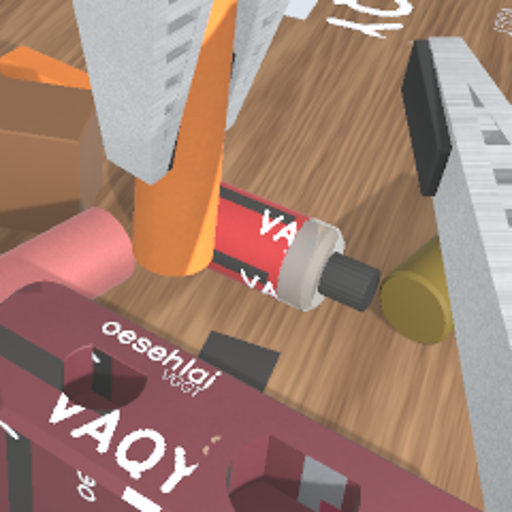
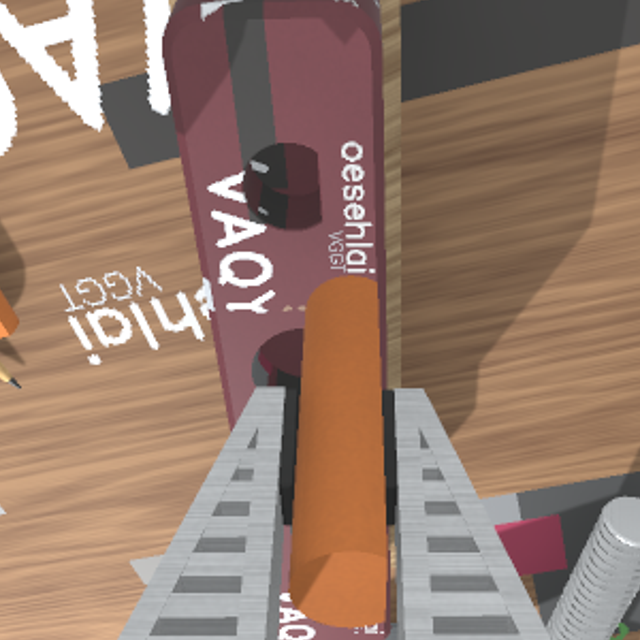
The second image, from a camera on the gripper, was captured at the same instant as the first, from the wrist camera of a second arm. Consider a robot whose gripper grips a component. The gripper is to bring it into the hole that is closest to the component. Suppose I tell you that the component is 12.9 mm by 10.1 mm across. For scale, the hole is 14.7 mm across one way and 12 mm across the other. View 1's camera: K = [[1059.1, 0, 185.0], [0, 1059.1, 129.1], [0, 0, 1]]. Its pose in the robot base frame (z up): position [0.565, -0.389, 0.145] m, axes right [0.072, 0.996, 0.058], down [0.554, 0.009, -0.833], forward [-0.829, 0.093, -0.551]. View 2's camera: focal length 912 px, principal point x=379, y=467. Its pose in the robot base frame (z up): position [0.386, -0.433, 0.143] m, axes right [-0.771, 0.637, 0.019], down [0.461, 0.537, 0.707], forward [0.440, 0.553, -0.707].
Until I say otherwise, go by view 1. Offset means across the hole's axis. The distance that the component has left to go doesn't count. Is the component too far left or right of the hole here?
right
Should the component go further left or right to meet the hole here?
left
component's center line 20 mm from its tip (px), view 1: x=180, y=145
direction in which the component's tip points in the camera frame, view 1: [-0.06, 0.83, 0.55]
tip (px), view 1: x=172, y=249
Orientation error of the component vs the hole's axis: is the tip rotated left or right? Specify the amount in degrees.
0°
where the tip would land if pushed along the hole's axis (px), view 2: x=351, y=223
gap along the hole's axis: 25 mm
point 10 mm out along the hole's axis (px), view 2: x=286, y=221
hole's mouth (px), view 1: x=102, y=375
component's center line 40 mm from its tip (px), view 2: x=350, y=527
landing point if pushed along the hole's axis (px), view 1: x=165, y=360
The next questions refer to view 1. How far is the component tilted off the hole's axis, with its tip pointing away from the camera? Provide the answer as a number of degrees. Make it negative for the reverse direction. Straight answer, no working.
0
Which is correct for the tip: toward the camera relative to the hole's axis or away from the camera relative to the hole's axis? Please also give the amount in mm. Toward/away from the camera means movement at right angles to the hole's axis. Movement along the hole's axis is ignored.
away, 4 mm
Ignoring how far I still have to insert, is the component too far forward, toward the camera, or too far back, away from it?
It's too far back.
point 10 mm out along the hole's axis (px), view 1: x=103, y=332
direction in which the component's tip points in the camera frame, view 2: [-0.02, -0.71, 0.71]
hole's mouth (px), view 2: x=290, y=188
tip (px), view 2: x=350, y=314
